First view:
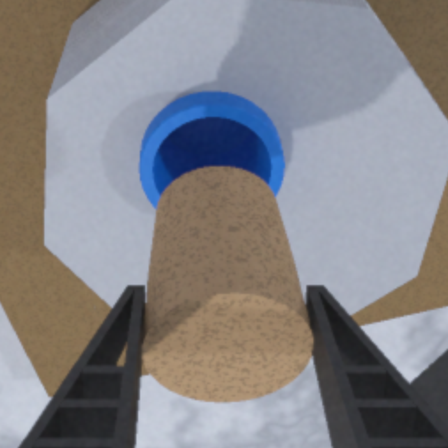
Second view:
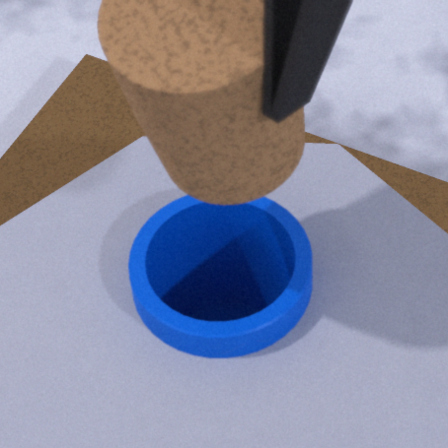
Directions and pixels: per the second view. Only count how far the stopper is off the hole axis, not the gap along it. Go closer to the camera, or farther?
Closer.

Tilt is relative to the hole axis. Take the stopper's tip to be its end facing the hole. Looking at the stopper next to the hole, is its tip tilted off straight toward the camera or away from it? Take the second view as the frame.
Its tip is tilted off away from the camera.

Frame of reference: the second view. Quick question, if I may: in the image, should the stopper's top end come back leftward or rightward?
It should come back 7° rightward.

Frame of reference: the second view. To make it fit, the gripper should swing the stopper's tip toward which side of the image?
Left

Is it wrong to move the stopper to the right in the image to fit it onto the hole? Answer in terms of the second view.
Yes

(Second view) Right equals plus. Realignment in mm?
-4.1 mm

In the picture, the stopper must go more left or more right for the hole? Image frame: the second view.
More left
